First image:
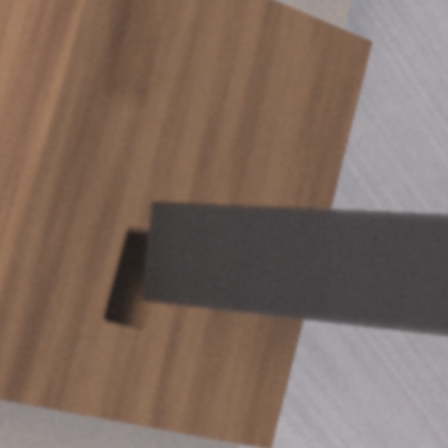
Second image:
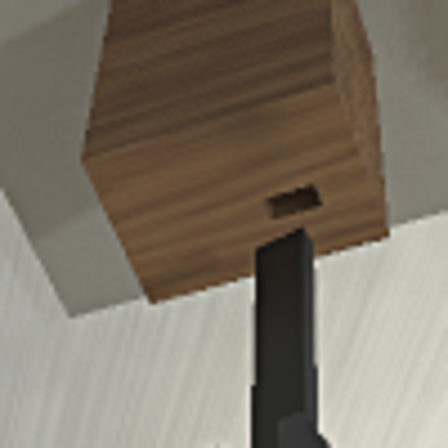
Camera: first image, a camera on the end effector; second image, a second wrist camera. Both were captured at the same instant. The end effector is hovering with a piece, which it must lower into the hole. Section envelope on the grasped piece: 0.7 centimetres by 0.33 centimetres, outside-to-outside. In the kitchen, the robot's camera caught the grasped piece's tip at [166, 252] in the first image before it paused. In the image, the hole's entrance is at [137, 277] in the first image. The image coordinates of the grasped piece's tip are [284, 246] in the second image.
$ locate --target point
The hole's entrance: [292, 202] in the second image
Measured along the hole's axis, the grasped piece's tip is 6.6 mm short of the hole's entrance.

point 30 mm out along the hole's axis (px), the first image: [389, 302]
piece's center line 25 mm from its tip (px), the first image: [386, 270]
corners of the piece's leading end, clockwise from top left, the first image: [150, 200], [192, 205], [183, 303], [140, 301]
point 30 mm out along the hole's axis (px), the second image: [293, 339]
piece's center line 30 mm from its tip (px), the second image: [284, 390]
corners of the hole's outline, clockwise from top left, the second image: [261, 199], [314, 183], [323, 206], [270, 221]
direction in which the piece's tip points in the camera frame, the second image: [0.00, -0.65, 0.76]
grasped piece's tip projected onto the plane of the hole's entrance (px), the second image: [284, 218]
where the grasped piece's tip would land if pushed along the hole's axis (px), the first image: [118, 248]

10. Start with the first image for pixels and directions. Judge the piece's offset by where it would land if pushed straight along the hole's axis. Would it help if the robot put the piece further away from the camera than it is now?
Yes

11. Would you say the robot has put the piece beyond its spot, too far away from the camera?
No

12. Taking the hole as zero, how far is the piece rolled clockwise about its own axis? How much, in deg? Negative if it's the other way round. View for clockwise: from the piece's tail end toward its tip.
-10

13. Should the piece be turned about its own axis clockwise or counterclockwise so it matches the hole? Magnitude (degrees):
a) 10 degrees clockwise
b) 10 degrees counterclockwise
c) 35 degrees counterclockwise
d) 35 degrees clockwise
a

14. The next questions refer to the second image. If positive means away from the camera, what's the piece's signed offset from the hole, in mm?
+2.4 mm

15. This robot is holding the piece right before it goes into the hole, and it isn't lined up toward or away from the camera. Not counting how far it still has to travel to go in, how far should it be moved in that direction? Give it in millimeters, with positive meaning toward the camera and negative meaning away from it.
+2.4 mm
